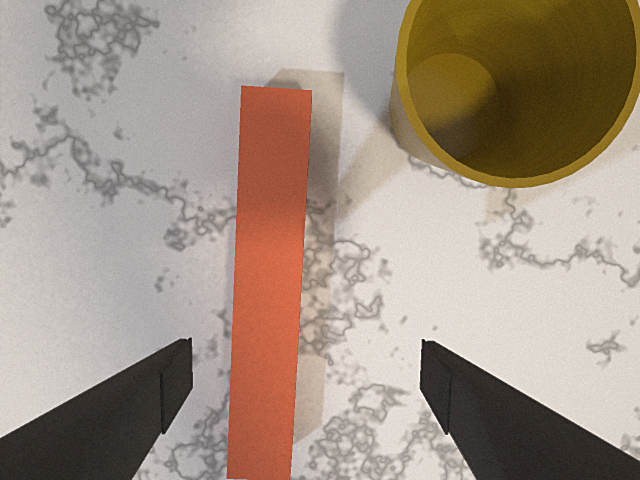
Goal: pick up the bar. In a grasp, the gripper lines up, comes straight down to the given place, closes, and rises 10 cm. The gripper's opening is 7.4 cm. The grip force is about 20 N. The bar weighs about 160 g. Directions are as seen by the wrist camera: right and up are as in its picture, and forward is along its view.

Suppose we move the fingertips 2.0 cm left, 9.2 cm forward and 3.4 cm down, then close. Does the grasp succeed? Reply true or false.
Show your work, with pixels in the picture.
Open fingertips: [209, 373] and [344, 374]
Their height above the table: 0.6 cm
Way in: clear.
The fingers overlap it by 2.3 cm from their tips.
Width at the pads: 3.1 cm
Once gripped, the pads press on it head-on.
Weight: about 160 g
Center of mass: [270, 287], 5.0 cm horizontally from the middle of where it's gripped
The pads can hold that.
Answer: true

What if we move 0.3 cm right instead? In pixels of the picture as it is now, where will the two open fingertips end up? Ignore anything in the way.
[202, 362] and [429, 363]

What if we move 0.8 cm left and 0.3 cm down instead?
[169, 371] and [397, 372]

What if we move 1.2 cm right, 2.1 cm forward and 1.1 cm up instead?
[241, 316] and [437, 318]

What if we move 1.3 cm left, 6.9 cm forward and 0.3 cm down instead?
[210, 326] and [360, 327]
